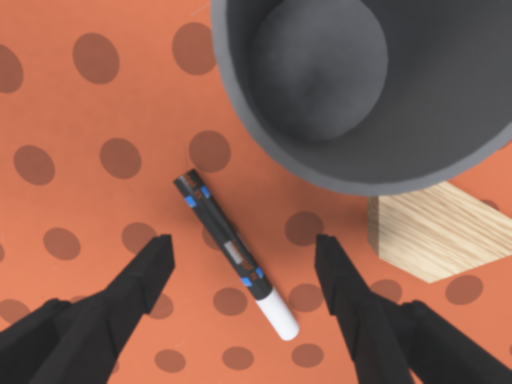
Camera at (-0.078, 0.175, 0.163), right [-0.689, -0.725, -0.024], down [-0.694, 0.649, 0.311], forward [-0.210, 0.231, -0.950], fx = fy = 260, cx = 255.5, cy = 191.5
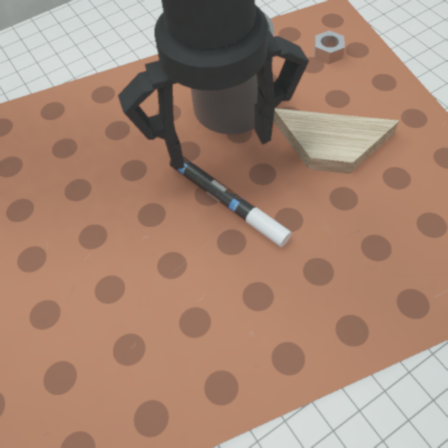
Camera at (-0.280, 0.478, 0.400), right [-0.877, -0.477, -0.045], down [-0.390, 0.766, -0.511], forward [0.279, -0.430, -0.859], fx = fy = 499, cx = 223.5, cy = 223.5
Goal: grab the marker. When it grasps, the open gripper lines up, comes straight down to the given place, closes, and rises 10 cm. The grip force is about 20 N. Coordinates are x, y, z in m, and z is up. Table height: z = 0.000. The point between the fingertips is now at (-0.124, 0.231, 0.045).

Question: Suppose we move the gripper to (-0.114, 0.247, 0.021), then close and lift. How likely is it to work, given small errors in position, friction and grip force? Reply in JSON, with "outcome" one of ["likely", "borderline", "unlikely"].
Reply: {"outcome": "unlikely"}
